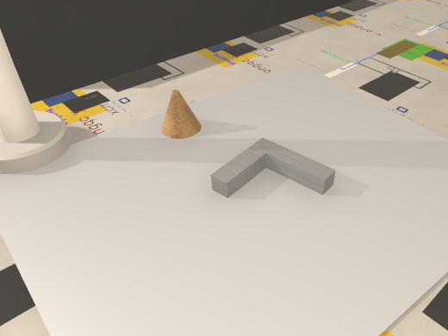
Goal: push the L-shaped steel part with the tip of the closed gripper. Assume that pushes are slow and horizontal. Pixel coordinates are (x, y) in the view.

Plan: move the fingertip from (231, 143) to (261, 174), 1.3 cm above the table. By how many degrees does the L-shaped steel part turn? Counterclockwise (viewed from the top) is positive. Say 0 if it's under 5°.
21
